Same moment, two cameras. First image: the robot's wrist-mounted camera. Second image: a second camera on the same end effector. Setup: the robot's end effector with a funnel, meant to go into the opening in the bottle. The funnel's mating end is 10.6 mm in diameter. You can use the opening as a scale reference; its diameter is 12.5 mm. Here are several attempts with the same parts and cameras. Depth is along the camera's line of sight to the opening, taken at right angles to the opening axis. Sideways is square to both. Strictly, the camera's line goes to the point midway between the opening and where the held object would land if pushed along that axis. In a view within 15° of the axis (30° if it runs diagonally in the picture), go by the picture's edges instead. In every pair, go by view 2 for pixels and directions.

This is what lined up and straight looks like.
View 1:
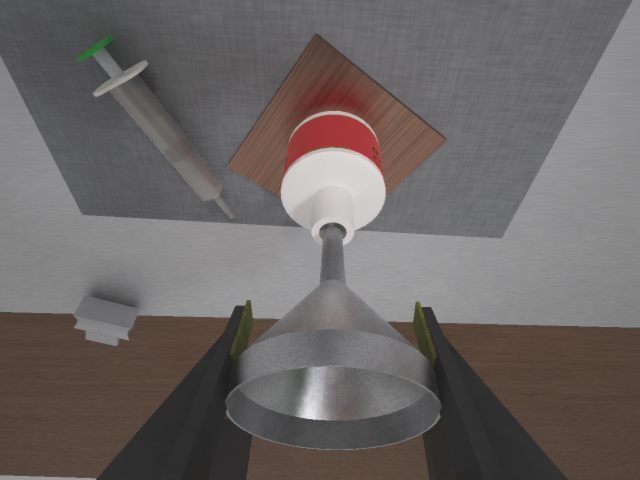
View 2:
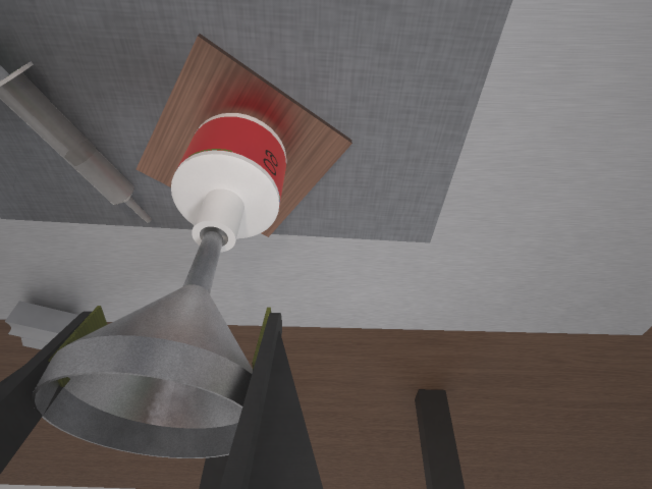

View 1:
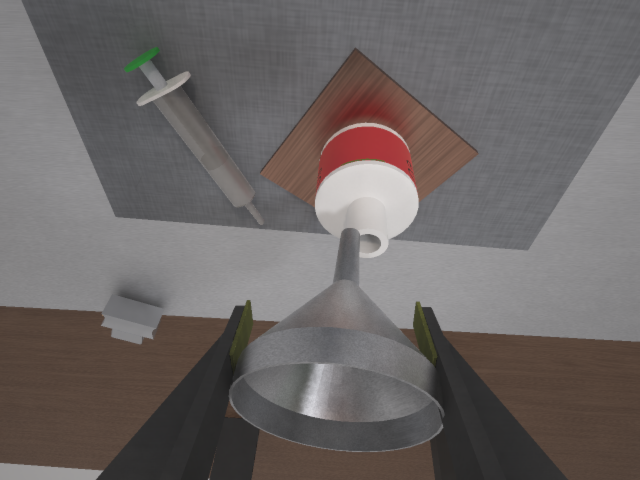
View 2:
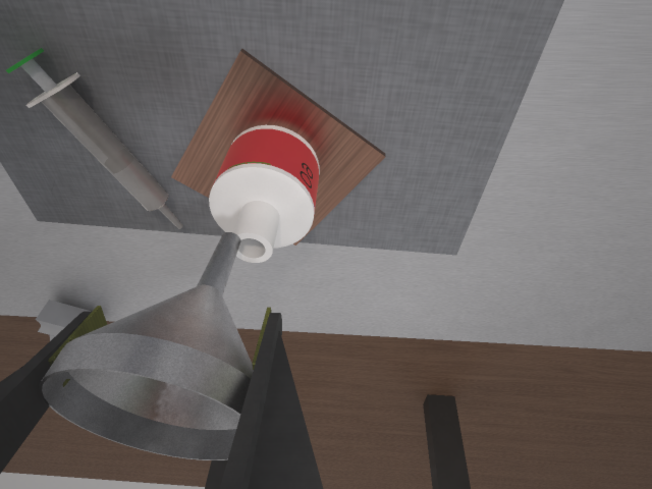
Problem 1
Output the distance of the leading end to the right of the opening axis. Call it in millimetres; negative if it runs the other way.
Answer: -9

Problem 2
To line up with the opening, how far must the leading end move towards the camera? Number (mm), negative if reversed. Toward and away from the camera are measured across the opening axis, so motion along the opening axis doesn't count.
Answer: -3

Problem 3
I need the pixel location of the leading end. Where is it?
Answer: [231, 239]

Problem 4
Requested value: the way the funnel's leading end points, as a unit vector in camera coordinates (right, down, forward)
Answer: [0.12, -0.70, 0.70]

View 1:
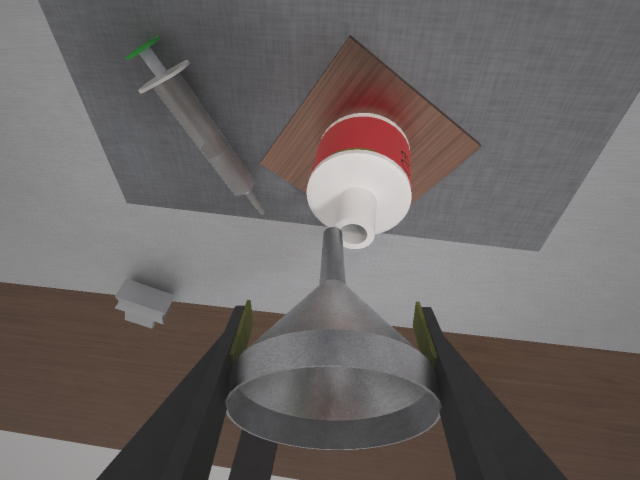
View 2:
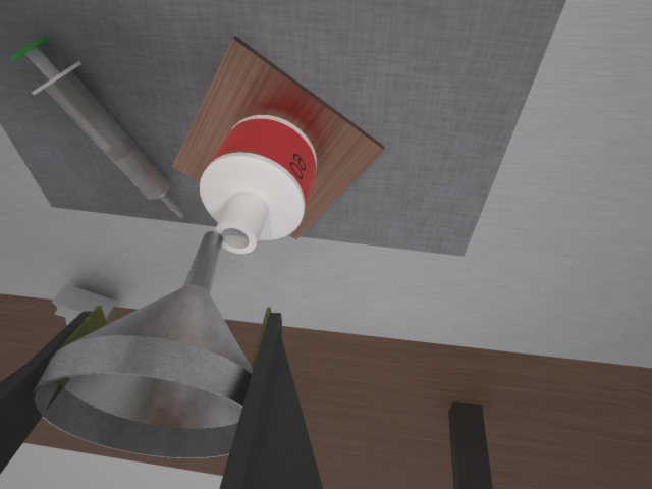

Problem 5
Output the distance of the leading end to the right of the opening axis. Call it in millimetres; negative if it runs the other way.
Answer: -8

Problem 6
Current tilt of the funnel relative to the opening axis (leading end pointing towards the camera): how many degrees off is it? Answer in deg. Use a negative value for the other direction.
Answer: -3

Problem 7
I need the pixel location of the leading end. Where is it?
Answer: [213, 238]

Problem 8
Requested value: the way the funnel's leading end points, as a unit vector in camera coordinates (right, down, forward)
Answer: [0.03, -0.71, 0.70]

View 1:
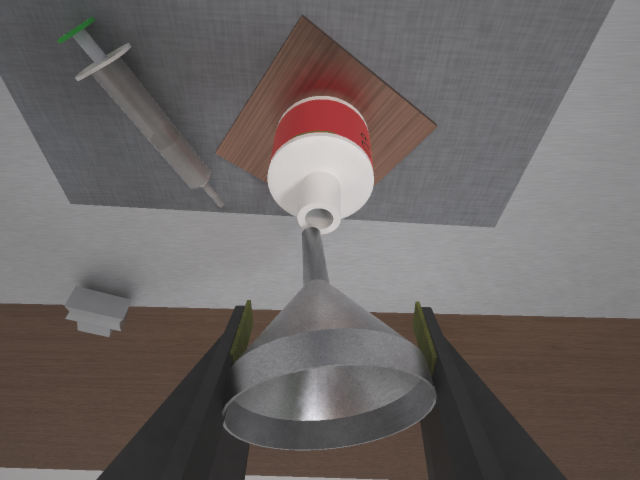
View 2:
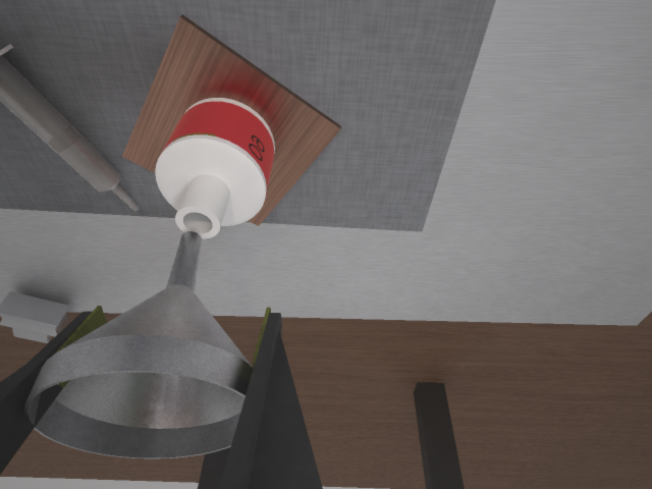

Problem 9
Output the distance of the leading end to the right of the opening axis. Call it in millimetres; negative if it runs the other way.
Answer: 0

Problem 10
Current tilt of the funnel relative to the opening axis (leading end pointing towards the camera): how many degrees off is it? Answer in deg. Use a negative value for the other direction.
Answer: -4

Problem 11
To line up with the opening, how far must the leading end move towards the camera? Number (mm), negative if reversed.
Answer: 7

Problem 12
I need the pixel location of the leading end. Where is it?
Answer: [191, 238]

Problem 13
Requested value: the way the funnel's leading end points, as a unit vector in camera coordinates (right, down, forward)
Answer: [-0.09, -0.71, 0.70]

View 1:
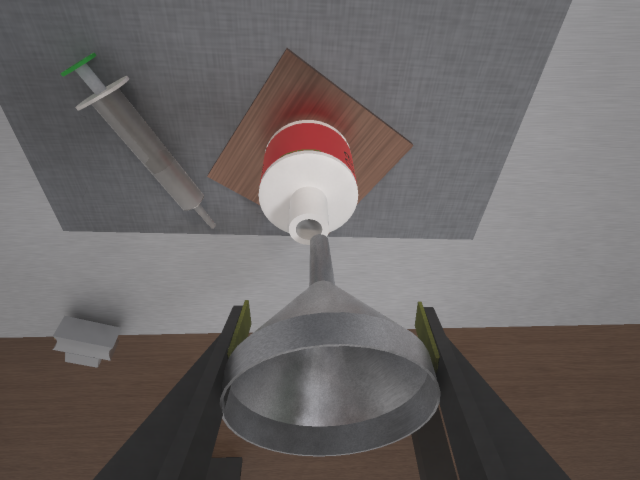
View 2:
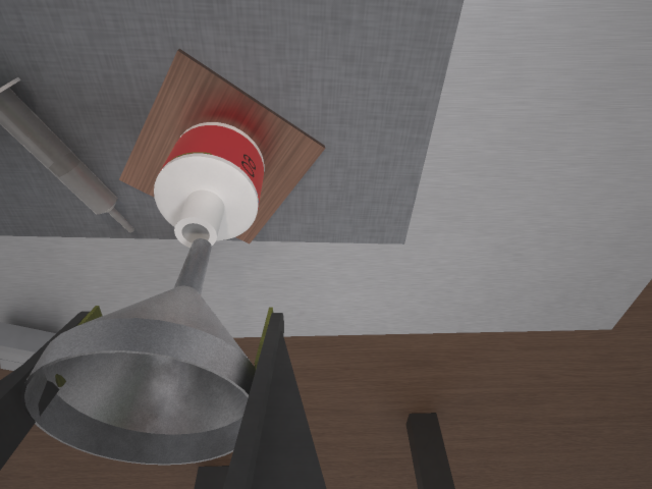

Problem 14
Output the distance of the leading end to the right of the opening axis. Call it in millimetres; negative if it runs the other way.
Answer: 4

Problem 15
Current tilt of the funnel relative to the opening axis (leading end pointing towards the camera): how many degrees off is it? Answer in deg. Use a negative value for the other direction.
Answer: -2

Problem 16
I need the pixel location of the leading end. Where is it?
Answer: [201, 245]

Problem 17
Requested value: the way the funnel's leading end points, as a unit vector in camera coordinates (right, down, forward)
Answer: [-0.04, -0.63, 0.77]

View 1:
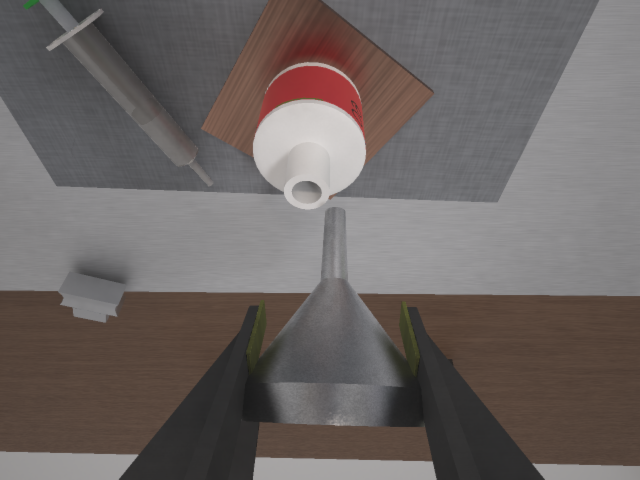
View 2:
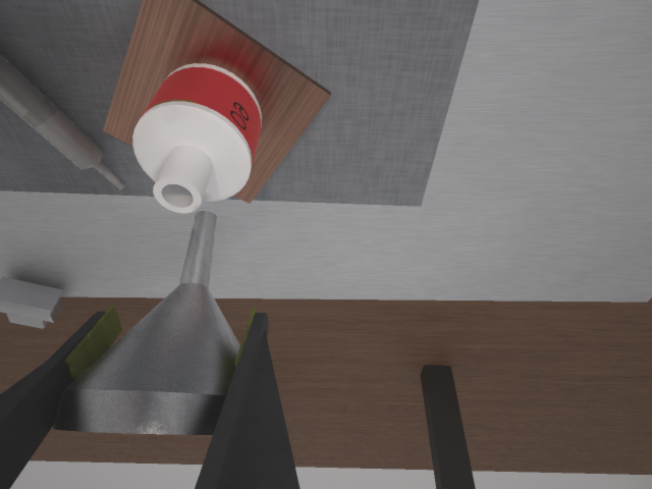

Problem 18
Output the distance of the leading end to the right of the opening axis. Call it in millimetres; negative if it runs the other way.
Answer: 13

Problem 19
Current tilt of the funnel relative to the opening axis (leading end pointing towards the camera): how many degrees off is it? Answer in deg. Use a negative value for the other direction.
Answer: 16

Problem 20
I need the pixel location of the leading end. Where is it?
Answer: [206, 216]

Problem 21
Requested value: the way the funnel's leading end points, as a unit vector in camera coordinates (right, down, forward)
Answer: [0.03, -0.91, 0.41]
